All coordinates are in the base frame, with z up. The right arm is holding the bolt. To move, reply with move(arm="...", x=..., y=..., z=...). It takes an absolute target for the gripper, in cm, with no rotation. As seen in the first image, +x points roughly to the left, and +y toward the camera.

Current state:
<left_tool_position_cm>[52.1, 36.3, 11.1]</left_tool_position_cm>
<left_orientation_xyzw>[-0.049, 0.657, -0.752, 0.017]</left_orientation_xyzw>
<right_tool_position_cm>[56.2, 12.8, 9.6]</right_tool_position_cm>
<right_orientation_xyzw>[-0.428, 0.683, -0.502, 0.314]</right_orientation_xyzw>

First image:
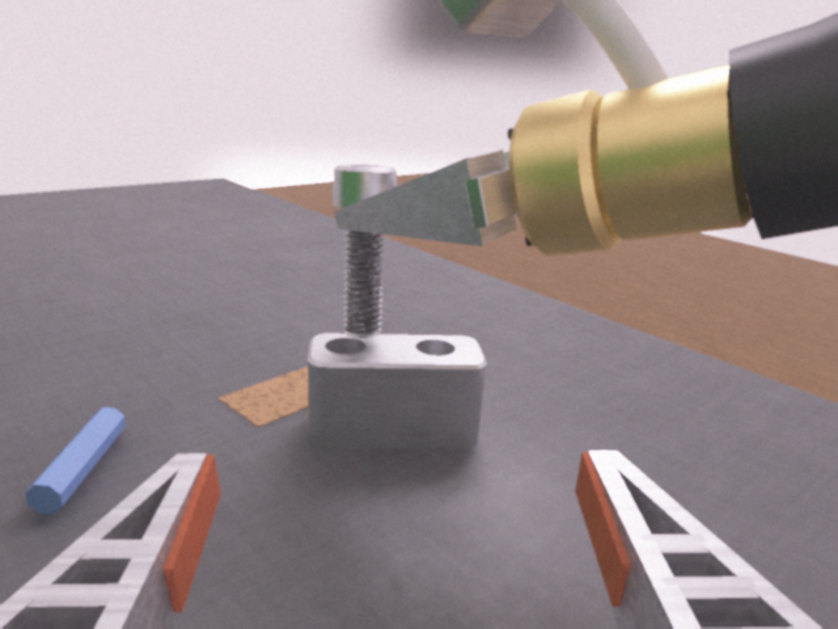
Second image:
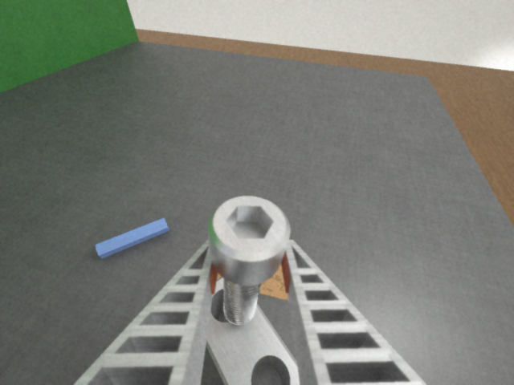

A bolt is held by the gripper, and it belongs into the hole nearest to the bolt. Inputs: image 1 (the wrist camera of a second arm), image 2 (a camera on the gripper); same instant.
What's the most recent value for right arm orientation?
[-0.428, 0.683, -0.502, 0.314]
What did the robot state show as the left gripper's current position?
[52.1, 36.3, 11.1]
